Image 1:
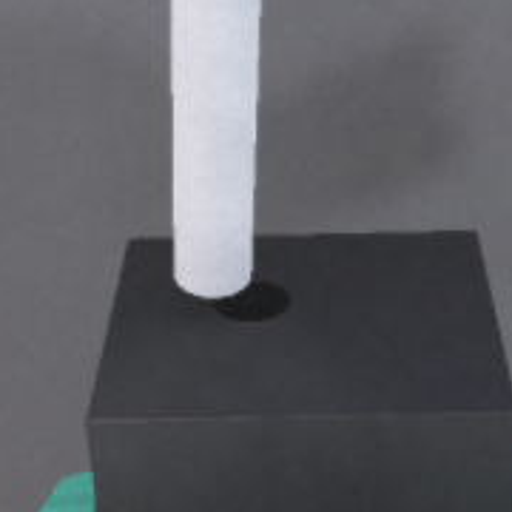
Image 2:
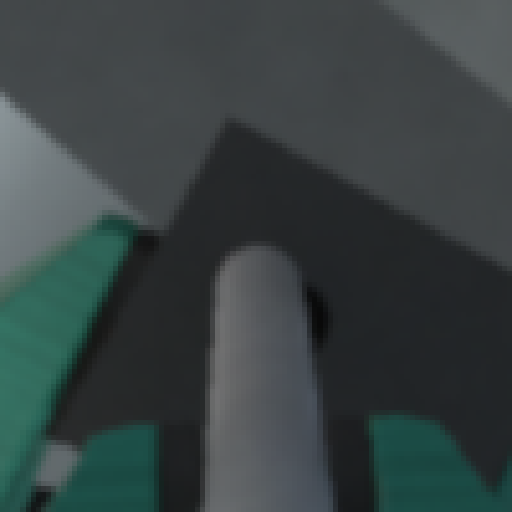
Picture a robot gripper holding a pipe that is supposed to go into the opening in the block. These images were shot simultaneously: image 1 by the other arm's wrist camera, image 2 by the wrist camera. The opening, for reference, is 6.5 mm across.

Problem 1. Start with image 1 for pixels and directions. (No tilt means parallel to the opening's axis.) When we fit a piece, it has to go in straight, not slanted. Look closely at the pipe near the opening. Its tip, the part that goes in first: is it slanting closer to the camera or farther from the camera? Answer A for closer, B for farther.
B
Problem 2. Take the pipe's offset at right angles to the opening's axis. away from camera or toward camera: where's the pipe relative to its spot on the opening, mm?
away from camera, 1 mm
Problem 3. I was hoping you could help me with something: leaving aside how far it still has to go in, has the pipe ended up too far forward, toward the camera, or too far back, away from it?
back
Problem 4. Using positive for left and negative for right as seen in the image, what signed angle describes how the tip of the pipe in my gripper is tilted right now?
4°
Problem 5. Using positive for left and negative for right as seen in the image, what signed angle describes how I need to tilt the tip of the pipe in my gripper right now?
-4°
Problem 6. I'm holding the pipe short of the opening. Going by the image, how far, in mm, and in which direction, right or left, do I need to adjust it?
3 mm, right
